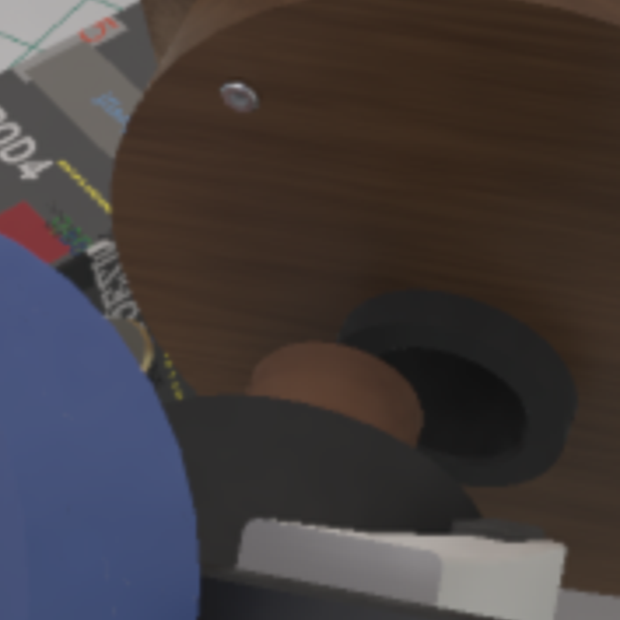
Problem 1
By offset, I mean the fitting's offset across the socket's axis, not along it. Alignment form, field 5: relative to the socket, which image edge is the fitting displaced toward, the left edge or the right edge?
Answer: Left edge
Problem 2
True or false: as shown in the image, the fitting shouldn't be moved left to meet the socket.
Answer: True
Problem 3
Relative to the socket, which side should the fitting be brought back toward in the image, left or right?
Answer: Right
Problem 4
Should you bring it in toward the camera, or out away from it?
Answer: Out away from it
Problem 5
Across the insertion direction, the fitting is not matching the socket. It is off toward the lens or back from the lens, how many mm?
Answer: Toward the lens, 6 mm.
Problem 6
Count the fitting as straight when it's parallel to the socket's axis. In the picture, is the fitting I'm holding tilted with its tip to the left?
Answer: Yes
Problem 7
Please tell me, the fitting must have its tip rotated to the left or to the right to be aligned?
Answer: To the right.
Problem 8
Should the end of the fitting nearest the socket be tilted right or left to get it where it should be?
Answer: right
